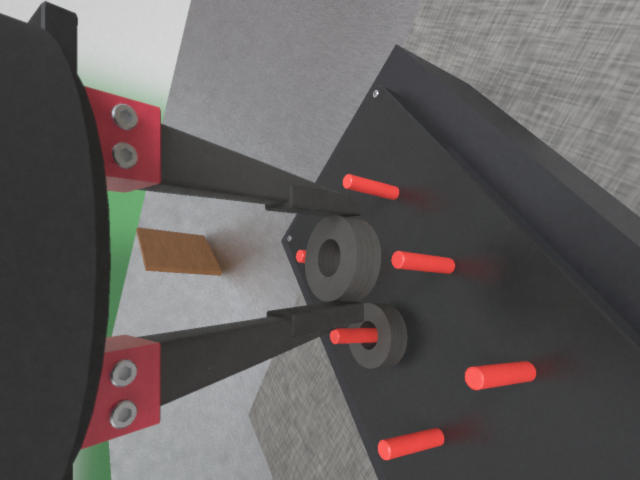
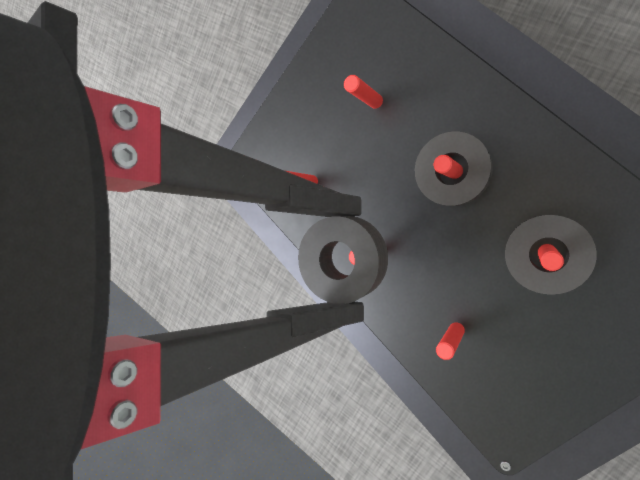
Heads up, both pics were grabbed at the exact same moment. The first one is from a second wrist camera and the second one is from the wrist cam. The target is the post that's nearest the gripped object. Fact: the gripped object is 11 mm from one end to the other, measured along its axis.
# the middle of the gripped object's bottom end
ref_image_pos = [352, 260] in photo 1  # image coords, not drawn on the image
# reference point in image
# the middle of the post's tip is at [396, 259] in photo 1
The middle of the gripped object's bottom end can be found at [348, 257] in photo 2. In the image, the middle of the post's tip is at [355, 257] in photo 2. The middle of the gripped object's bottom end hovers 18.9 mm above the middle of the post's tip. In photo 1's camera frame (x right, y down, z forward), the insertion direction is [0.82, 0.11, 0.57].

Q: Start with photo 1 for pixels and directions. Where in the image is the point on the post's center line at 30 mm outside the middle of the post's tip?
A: [337, 252]
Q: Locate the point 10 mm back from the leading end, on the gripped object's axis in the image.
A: [331, 258]
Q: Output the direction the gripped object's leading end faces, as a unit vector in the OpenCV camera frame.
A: [0.81, 0.11, 0.57]
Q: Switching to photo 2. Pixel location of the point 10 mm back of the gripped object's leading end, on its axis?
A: [337, 260]
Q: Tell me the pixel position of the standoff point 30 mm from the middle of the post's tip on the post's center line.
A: [325, 265]
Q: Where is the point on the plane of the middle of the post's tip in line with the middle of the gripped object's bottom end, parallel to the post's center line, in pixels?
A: [365, 252]
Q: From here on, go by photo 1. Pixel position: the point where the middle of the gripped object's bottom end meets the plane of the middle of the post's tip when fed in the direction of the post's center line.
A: [388, 264]
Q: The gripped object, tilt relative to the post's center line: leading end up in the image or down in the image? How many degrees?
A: 0°
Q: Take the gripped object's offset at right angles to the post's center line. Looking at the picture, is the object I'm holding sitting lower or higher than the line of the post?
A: lower
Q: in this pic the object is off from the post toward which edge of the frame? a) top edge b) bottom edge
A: b
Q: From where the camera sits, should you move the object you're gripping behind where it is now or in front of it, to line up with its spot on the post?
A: In front
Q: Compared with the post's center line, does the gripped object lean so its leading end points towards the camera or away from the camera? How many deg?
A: 0°
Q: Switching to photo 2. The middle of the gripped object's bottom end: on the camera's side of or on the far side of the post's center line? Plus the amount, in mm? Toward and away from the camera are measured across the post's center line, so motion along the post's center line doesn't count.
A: Camera's side, 5.0 mm
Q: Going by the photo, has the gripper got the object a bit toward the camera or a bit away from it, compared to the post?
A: A bit toward the camera, 5.0 mm.
